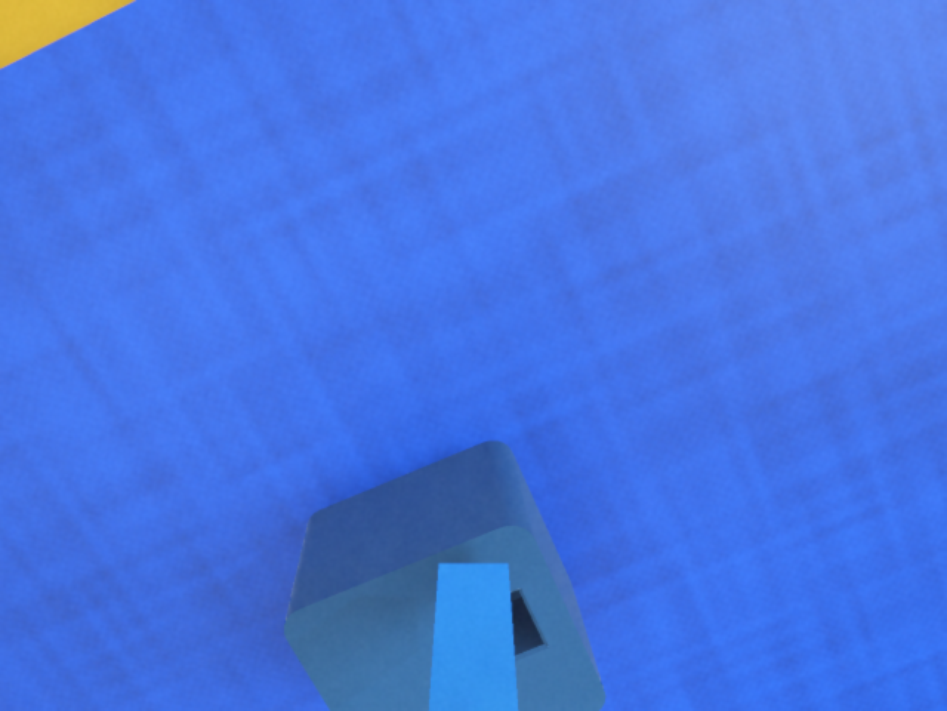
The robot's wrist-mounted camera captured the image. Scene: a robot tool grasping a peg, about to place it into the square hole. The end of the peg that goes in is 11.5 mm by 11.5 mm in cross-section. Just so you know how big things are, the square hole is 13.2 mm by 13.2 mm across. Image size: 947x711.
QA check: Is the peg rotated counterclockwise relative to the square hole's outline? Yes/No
No
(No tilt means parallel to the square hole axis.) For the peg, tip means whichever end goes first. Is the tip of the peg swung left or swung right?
It's swung right.
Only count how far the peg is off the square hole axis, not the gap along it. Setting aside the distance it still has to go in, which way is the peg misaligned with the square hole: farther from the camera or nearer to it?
Nearer
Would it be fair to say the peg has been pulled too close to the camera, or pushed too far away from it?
pulled
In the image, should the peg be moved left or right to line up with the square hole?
Right
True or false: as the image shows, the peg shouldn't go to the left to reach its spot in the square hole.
True
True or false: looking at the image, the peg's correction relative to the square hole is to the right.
True
